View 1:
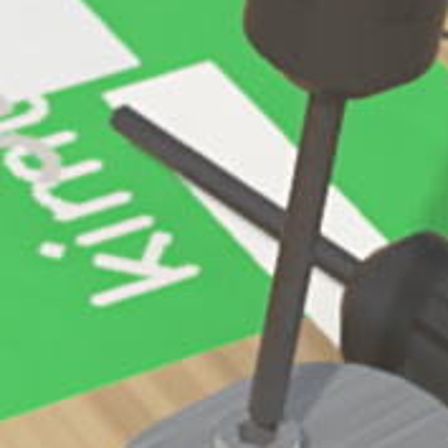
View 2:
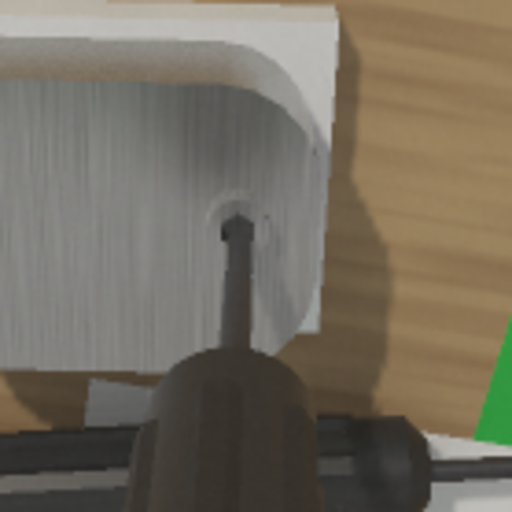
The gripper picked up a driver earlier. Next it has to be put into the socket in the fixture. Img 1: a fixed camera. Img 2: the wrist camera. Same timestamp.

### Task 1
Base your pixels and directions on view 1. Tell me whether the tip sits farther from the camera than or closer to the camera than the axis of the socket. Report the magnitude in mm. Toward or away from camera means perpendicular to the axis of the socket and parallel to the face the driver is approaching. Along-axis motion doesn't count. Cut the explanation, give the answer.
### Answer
farther, 0.7 mm
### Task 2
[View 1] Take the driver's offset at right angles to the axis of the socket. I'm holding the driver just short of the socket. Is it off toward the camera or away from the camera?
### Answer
It's off away from the camera.
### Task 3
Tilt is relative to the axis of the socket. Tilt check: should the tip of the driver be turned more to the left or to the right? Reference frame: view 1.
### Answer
right
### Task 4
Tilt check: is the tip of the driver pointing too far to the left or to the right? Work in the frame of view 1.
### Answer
left
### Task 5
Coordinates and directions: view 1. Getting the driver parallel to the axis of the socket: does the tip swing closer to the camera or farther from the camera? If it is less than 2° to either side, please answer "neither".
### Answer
neither
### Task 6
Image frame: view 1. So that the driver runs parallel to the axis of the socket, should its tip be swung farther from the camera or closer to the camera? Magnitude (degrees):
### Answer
farther, 1.4°
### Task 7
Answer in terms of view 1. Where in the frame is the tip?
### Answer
(264, 415)
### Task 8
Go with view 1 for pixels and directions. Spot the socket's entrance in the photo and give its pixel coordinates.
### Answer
(258, 431)
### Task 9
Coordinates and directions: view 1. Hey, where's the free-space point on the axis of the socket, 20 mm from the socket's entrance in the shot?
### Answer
(278, 235)
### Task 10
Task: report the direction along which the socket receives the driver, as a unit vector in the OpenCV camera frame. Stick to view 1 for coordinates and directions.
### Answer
[-0.05, 0.75, 0.66]
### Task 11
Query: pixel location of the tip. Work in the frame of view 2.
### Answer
(240, 242)
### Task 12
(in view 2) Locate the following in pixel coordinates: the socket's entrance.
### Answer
(237, 231)
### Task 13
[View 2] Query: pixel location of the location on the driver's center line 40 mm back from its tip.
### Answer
(230, 441)
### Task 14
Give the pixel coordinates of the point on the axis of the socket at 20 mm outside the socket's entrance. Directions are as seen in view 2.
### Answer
(241, 305)
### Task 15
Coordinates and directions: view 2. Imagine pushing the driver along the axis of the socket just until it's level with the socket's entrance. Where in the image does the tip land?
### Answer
(239, 238)
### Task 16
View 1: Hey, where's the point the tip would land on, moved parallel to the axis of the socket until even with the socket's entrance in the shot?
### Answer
(263, 426)
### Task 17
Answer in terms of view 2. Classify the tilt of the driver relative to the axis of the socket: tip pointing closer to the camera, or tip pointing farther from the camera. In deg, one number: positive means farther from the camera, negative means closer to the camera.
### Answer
-4.0
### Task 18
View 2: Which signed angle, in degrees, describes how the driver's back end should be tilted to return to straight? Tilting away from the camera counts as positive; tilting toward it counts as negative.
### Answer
-4.0°
